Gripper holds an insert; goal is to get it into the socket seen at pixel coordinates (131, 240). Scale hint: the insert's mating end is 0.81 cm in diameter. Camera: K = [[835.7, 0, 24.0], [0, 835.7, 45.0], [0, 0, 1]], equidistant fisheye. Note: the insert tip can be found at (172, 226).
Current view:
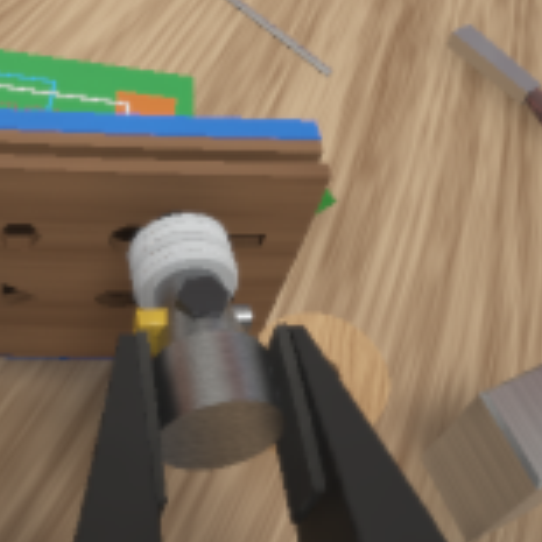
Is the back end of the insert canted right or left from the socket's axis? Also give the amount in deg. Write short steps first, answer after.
Tip at (172, 226)
30 mm back along its center line: (202, 353)
If it were straight, that would be at (191, 364)
The difference has a component of 11.6 px right
At about 6.12 px/mm, that's 11.6 / 6.12 = 1.9 mm
Its back end leans asin(1.9 / 30) = 4° that way, so its tip points left
So: 4° right
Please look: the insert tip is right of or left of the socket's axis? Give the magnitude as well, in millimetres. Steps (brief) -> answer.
Tip at (172, 226), socket at (131, 240)
Gap along the axis ≈ 0.5 mm
Pushed straight in, it lands at (172, 224)
Its miss has a component of 42.2 px right
Scale that way ≈ 5.28 px/mm
Offset = 42.2 / 5.28 = 8.0 mm
So: 8.0 mm right
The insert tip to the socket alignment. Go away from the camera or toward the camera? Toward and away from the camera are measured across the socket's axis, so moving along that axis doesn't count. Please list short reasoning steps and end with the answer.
Tip at (172, 226), socket at (131, 240)
Gap along the axis ≈ 0.5 mm
Pushed straight in, it lands at (172, 224)
Its miss has a component of 10.4 px toward the camera
Scale that way ≈ 3.29 px/mm
Offset = 10.4 / 3.29 = 3.2 mm
So: Away
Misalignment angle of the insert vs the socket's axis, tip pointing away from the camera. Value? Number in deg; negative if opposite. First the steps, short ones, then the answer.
If it were straight, the insert would be seen about 51° from end-on
It's seen about 46° from end-on
Its back end leans 51 - 46 = 5° toward the camera, so its tip points away from the camera
So: 5
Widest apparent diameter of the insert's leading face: 41 px
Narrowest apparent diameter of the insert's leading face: 28 px
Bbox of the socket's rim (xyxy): [108, 225, 154, 254]
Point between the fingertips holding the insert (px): (205, 348)
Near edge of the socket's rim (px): (129, 225)
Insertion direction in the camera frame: [0.01, -0.61, 0.79]
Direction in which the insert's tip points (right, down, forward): [-0.03, -0.53, 0.85]
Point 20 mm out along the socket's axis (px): (139, 327)
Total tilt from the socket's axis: 6°
